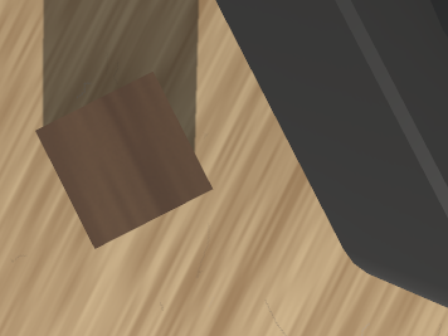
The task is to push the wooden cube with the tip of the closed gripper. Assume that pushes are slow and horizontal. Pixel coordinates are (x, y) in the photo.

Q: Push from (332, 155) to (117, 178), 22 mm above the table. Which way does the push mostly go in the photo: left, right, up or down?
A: left

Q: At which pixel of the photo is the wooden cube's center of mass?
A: (120, 159)

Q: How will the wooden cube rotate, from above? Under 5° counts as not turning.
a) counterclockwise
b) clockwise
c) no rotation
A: b
